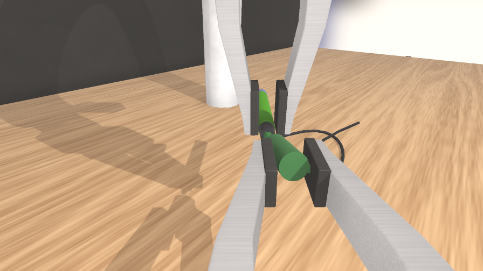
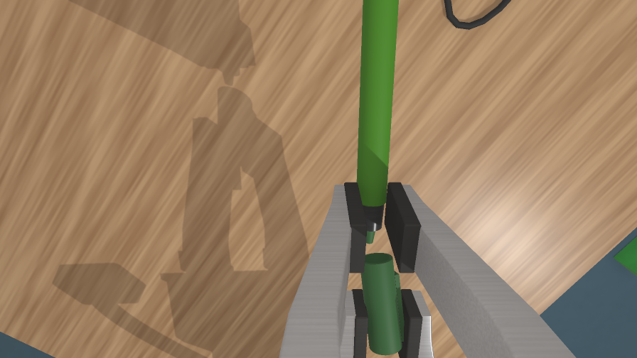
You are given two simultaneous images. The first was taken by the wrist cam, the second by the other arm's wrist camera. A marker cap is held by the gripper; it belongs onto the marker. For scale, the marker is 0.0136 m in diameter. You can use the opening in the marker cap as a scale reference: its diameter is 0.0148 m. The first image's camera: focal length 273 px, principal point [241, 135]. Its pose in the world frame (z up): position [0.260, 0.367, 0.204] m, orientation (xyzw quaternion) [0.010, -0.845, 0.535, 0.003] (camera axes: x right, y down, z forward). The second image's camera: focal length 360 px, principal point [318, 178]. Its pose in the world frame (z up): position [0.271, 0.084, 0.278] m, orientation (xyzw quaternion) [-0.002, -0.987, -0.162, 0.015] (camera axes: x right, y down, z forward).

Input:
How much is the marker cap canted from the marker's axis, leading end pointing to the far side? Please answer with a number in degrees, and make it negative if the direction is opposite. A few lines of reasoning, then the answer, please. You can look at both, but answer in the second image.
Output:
Leading end at [375, 258]
30 mm back along its center line: [381, 311]
If it were straight, that would be at [373, 305]
The difference has a component of 6.5 px to the near side
At about 1.17 px/mm, that's 6.5 / 1.17 = 5.6 mm
Its rear end leans asin(5.6 / 30) = 11° that way, so its leading end points to the far side
So: 11
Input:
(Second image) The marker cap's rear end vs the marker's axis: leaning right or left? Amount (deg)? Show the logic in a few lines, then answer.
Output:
Leading end at [375, 258]
30 mm back along its center line: [381, 311]
If it were straight, that would be at [373, 305]
The difference has a component of 8.7 px right
At about 1.86 px/mm, that's 8.7 / 1.86 = 4.7 mm
Its rear end leans asin(4.7 / 30) = 9° that way, so its leading end points left
So: Right, 9 deg
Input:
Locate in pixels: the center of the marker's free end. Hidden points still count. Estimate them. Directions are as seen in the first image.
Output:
[268, 140]
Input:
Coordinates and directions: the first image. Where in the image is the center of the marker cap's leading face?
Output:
[274, 145]
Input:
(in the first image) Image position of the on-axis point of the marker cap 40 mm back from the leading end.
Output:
[289, 161]
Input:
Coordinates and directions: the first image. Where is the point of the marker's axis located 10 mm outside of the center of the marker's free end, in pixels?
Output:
[269, 146]
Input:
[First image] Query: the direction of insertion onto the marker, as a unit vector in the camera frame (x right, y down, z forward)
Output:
[0.01, -0.42, 0.91]
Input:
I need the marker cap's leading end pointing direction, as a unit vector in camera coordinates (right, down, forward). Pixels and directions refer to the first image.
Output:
[-0.11, -0.21, 0.97]
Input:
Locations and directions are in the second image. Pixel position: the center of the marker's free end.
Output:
[369, 241]
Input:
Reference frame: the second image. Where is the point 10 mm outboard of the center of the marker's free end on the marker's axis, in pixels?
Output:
[368, 258]
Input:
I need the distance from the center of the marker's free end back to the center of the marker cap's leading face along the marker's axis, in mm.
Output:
9.3 mm
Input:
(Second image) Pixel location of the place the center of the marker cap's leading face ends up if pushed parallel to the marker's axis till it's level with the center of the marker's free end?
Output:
[376, 242]
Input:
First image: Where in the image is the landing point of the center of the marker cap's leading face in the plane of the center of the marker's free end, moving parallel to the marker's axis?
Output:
[273, 139]
